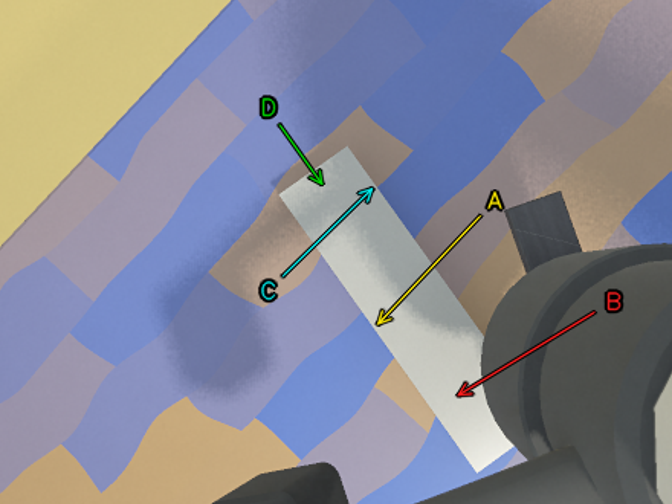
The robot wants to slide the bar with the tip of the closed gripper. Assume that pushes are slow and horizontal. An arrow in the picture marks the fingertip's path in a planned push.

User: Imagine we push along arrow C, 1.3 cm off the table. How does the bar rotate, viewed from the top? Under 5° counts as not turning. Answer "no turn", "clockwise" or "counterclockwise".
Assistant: clockwise
